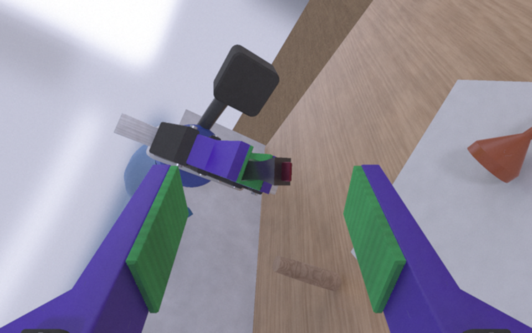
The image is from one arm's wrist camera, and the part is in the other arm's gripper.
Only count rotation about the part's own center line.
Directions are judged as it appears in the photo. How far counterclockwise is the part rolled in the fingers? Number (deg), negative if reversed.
19

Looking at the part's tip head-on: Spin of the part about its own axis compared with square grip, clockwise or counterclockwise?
counterclockwise

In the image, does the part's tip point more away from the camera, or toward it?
toward
